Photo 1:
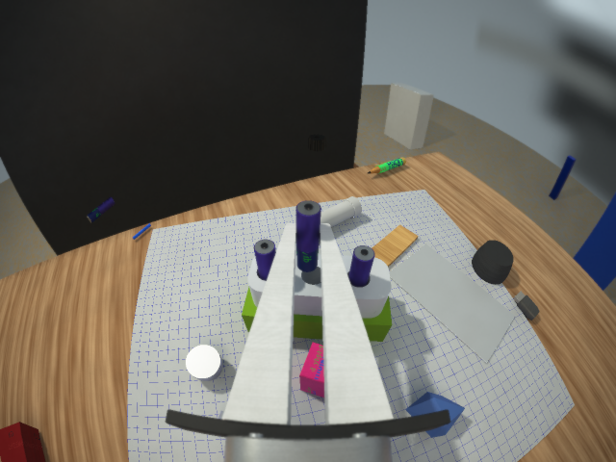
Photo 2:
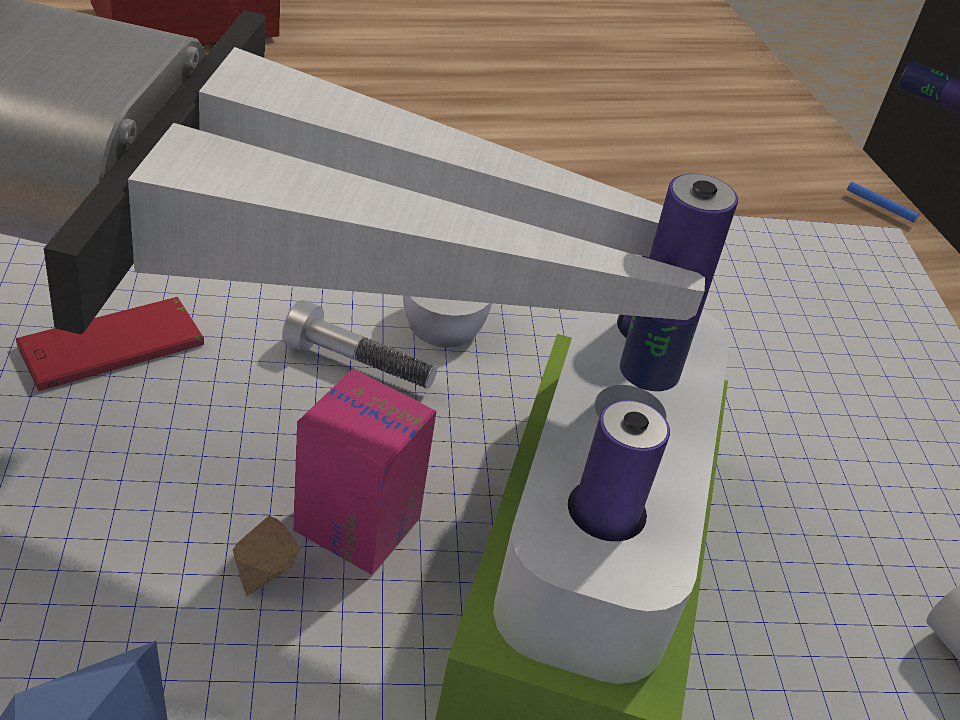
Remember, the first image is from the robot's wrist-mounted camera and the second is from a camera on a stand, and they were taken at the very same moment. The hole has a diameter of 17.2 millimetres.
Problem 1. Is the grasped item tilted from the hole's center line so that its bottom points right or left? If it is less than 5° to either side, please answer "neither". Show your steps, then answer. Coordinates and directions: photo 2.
Bottom at [649, 371]
50 mm back along its center line: [703, 191]
If it were straight, that would be at [708, 191]
The difference has a component of 3.7 px left
At about 4.99 px/mm, that's 3.7 / 4.99 = 0.7 mm
Its back end leans asin(0.7 / 50) = 1° that way, so its bottom points right
So: neither
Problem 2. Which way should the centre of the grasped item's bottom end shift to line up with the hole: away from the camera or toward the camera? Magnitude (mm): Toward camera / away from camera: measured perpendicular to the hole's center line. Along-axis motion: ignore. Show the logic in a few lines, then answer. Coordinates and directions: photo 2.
Photo 2: bottom at [649, 371], hole at [630, 410]
Photo 1: bottom at [307, 264], hole at [313, 274]
Let g be the gap along the axis, d the offset away from photo 2's camera, and s the offset to the right in photo 2
s ≈ 1.4 mm
In photo 2 it looks 10.0 mm out along the axis: 0.74 g + 0.67 d = 10.0
In photo 1 it looks -4.4 mm across the axis (right is positive): -1.0 d + 0.1 s = -4.4
Solving: g = 9.4 mm, d = 4.5 mm
So: toward, 4.5 mm
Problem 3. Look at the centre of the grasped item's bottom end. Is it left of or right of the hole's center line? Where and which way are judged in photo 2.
right
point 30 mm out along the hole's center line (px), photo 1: [314, 245]
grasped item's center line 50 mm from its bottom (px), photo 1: [308, 207]
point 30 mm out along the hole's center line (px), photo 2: [661, 312]
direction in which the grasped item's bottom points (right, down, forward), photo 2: [-0.12, 0.73, 0.67]
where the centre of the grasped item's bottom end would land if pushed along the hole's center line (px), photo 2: [640, 399]
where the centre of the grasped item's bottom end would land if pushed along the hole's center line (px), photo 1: [307, 272]
